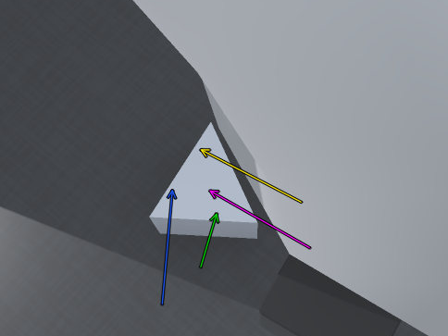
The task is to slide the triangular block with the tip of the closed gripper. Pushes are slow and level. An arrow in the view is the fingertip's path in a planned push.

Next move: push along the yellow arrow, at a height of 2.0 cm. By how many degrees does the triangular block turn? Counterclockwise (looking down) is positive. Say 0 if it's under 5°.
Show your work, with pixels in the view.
The push goes from (301, 202) to (201, 149).
In the view, it goes mostly left.
The center of mass is at (208, 196). Projected to the push's height, it's at (207, 192).
The push's line passes above the center of mass.
Pushing left, above the center of mass, turns it counterclockwise.
Answer: 30
